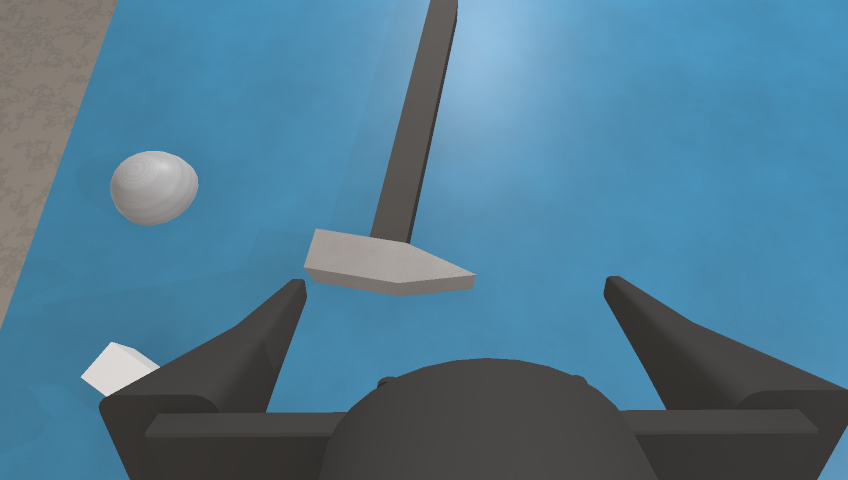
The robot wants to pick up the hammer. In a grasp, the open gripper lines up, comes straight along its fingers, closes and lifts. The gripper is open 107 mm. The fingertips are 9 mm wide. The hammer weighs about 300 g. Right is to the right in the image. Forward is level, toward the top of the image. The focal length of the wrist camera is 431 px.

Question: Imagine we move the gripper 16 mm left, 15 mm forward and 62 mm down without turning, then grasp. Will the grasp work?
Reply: No

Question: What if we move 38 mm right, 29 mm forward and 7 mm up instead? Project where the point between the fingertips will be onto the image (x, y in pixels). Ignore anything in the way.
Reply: (555, 206)
